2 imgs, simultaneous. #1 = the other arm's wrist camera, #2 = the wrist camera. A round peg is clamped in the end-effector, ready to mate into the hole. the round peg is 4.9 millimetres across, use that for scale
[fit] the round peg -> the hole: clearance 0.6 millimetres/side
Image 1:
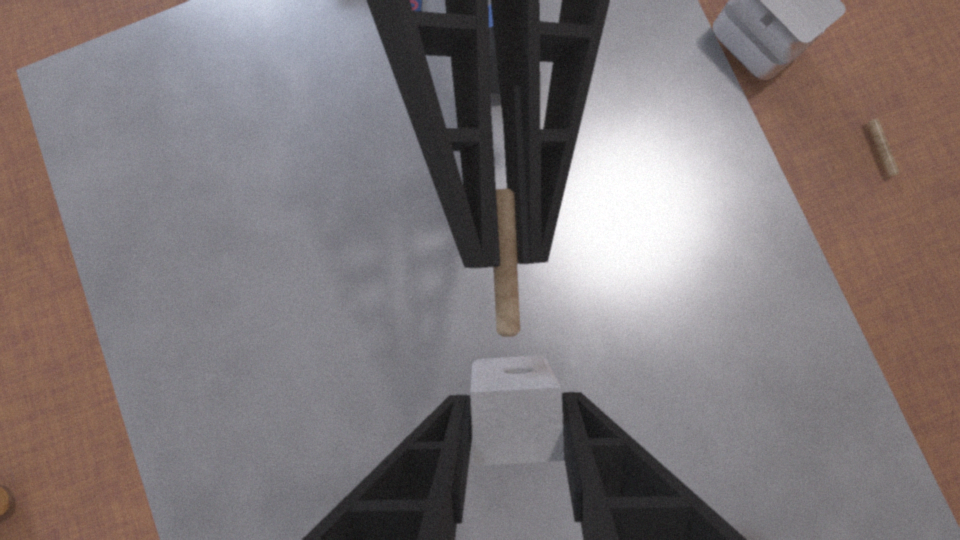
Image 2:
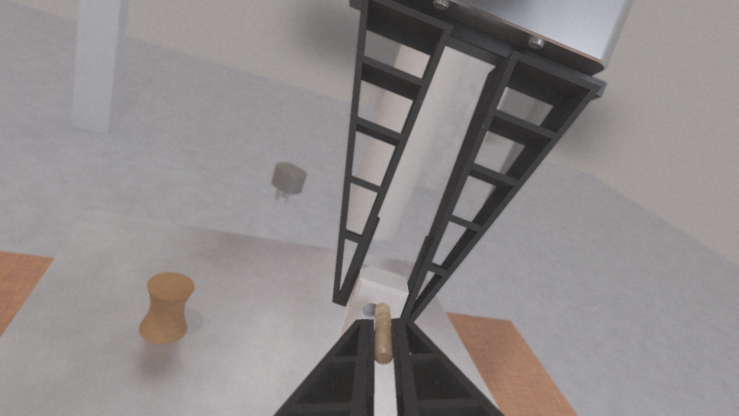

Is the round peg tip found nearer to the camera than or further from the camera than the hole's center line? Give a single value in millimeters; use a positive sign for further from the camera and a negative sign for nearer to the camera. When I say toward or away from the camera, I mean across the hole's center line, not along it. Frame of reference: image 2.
-5.6

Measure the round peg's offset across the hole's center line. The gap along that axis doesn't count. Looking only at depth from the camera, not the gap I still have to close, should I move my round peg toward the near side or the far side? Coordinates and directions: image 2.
Toward the far side.

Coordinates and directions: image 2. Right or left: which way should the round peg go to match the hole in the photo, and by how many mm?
Left, 3.7 mm

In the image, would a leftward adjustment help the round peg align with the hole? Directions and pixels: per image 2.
Yes
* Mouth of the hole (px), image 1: (518, 369)
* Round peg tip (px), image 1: (508, 335)
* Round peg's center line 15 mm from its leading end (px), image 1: (504, 260)
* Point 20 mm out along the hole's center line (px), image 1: (513, 275)
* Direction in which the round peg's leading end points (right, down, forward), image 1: [0.05, 1.00, 0.07]
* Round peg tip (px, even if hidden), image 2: (382, 308)
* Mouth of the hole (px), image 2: (371, 312)
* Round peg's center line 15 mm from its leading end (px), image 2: (383, 331)
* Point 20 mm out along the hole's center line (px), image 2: (370, 342)
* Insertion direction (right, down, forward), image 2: [0.02, -0.21, 0.98]
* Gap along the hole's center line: 8.6 mm
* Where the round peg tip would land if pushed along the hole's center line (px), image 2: (382, 297)
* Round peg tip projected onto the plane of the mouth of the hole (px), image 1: (510, 378)

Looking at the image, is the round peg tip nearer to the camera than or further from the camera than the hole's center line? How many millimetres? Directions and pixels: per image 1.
Nearer, 6.6 mm
